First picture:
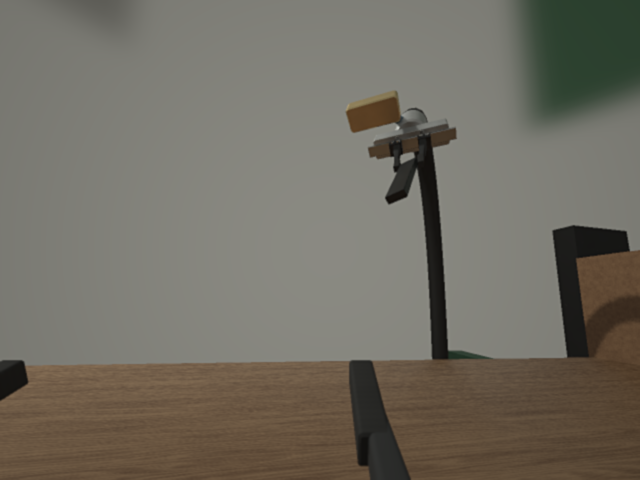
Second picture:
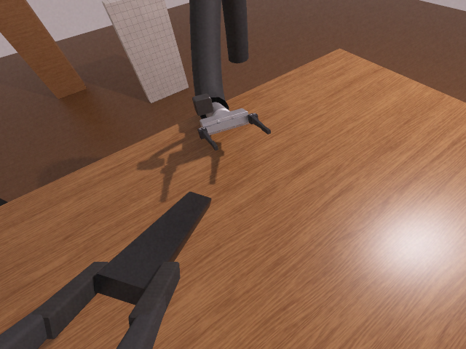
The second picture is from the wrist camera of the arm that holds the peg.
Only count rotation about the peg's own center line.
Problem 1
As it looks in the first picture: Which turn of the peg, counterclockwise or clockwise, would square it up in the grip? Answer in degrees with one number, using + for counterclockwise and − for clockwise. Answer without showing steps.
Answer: -17

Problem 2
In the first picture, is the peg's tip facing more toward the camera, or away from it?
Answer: Toward

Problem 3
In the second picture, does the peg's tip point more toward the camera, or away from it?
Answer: Away
